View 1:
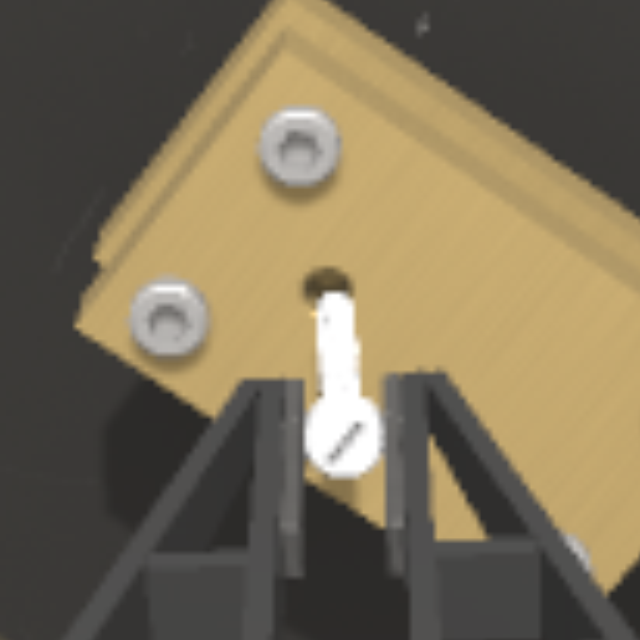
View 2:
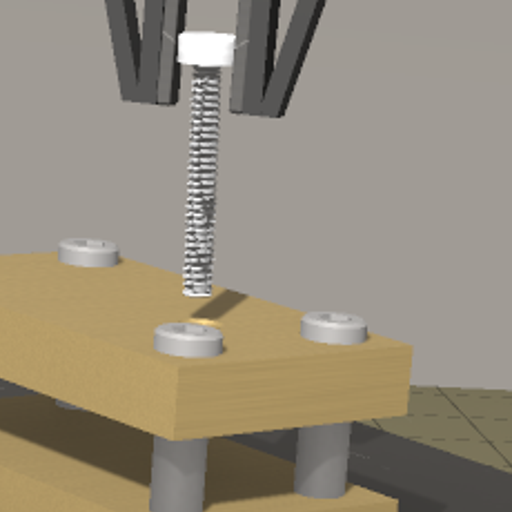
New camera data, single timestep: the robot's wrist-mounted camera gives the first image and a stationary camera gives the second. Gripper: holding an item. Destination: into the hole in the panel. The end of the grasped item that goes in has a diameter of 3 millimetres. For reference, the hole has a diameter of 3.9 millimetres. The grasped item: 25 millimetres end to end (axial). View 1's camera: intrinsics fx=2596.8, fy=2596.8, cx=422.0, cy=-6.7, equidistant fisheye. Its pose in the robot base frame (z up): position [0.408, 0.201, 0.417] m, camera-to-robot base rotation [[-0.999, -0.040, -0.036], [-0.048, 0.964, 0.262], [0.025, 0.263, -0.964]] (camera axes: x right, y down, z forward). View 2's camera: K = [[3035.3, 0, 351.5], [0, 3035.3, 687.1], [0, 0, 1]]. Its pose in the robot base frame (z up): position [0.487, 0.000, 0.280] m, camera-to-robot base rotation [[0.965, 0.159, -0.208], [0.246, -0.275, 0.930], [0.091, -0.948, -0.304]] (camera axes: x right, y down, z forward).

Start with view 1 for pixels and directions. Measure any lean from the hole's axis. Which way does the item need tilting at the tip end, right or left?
Right

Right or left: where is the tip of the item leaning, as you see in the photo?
left

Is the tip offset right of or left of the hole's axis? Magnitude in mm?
Right, 0.6 mm

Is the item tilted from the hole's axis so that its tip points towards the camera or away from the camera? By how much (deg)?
Towards, 1°

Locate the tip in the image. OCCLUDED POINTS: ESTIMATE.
(334, 308)

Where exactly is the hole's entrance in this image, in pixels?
(327, 293)

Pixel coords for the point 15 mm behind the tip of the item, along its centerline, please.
(340, 387)

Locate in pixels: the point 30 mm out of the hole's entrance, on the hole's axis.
(323, 454)

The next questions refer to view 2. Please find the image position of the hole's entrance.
(200, 323)

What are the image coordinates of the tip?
(197, 295)

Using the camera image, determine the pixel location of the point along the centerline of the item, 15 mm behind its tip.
(204, 137)

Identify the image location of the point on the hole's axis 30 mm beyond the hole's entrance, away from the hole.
(225, 7)

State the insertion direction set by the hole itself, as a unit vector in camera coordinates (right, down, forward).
[-0.09, 0.95, 0.30]

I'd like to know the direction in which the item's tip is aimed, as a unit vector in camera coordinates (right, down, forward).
[-0.06, 0.96, 0.28]

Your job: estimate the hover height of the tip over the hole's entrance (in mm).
2.7 mm

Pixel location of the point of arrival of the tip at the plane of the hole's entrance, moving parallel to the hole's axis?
(195, 322)

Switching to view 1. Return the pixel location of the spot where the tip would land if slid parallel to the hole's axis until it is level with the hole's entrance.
(334, 295)
